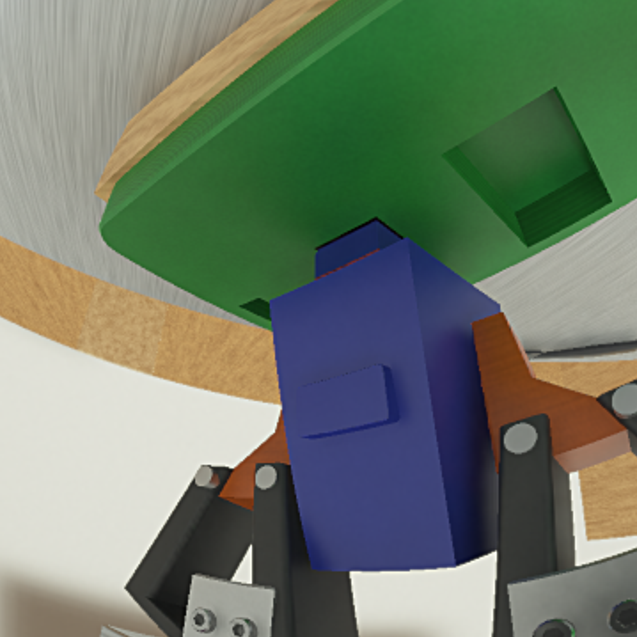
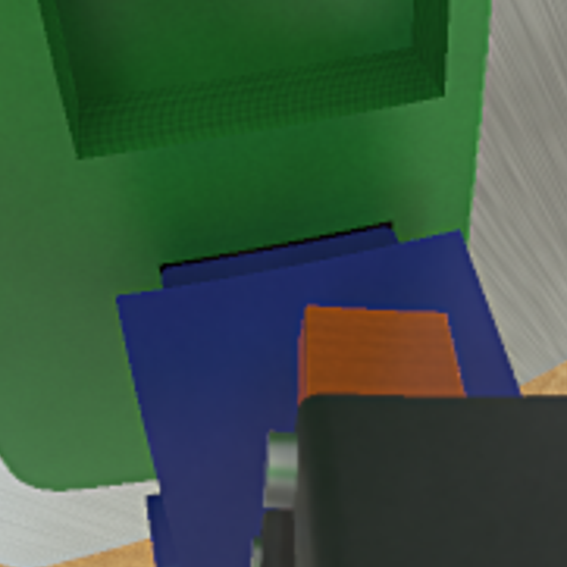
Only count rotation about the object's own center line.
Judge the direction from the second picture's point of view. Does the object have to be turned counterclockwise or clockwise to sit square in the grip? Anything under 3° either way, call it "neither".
clockwise
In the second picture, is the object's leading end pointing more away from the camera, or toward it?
away
